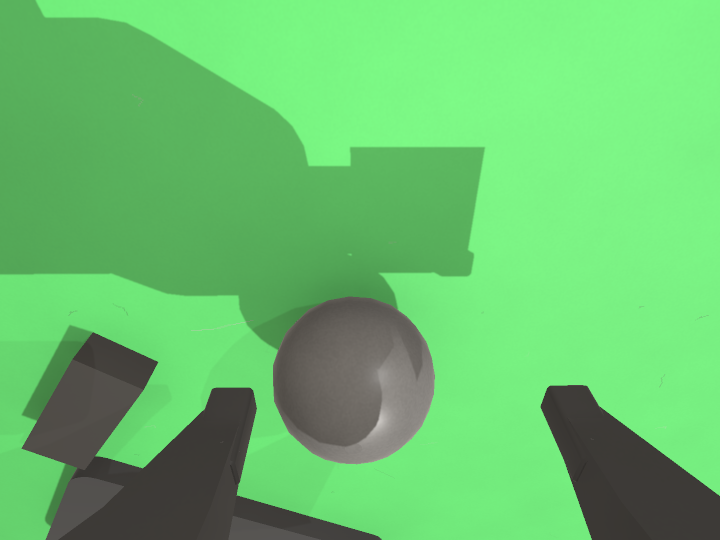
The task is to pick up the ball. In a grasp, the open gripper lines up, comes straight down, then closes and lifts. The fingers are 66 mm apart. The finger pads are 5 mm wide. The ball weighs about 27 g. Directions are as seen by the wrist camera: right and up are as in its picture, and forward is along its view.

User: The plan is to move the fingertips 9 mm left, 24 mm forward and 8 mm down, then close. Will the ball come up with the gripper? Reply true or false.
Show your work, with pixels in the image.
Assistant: Open fingertips: [243, 401] and [474, 399]
Their height above the table: 24 mm
Way in: clear.
The fingers overlap it by 20 mm from their tips.
Width at the pads: 42 mm
Once gripped, the pads press on it about 20° from head-on.
Weight: about 27 g
Center of mass: [353, 376], 8 mm horizontally from the middle of where it's gripped
The pads can hold that.
Answer: true
